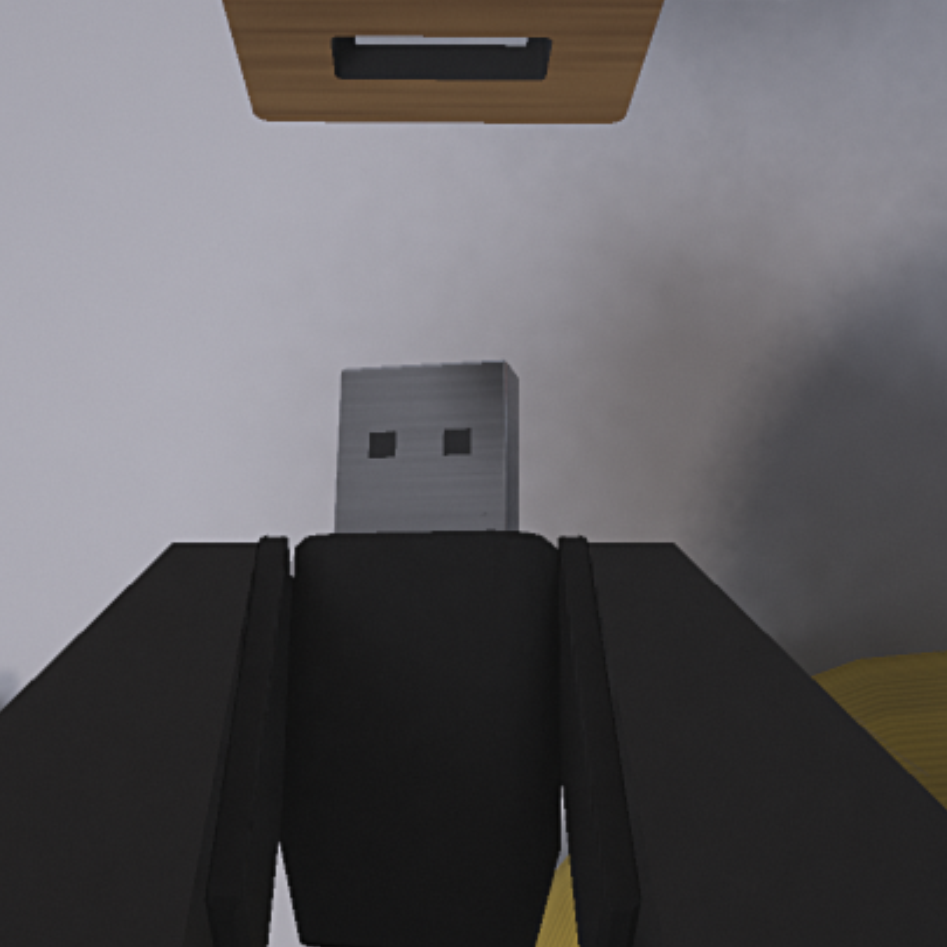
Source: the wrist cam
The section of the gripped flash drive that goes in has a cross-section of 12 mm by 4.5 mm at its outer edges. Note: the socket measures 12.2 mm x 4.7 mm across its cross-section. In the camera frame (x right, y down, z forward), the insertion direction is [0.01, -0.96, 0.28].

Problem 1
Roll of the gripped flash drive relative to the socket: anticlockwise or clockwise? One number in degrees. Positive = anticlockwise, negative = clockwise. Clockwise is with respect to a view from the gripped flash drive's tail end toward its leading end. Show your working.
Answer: Across its leading end, its midline runs from (350, 376) to (513, 367)
Matched to the socket, that would run from (345, 370) to (515, 374)
So it's rolled about 16° anticlockwise
Answer: 16

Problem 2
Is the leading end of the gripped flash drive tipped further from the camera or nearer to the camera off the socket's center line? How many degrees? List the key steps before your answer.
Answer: If it were straight, the gripped flash drive would be seen about 74° from end-on
It's seen about 73° from end-on
Its tail end leans 74 - 73 = 1° nearer to the camera, so its leading end points further from the camera
Answer: further, 1 degree

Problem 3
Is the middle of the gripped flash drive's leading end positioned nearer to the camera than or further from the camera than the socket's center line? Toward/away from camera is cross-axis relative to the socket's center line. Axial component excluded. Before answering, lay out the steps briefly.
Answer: Leading end at (430, 372), socket at (441, 59)
Gap along the axis ≈ 12.1 mm
Pushed straight in, it lands at (431, 213)
Its miss has a component of 151.9 px further from the camera
Scale that way ≈ 6.9 px/mm
Offset = 151.9 / 6.9 = 22.0 mm
Answer: further

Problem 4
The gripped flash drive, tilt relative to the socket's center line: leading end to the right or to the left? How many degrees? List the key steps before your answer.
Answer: Leading end at (430, 372)
30 mm back along its center line: (419, 822)
If it were straight, that would be at (427, 822)
The difference has a component of 7.7 px to the left
At about 15.64 px/mm, that's 7.7 / 15.64 = 0.5 mm
Its tail end leans asin(0.5 / 30) = 1° that way, so its leading end points to the right
Answer: right, 1 degree

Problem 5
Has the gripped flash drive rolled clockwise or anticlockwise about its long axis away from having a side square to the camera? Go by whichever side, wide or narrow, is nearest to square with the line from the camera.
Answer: anticlockwise

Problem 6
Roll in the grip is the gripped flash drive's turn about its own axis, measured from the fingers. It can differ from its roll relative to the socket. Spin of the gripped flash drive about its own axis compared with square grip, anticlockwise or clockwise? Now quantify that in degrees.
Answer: anticlockwise, 16 degrees

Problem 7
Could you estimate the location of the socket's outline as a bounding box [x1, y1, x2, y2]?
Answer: [329, 36, 553, 80]

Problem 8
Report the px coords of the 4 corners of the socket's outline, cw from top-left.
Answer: (329, 36), (553, 37), (545, 80), (335, 79)
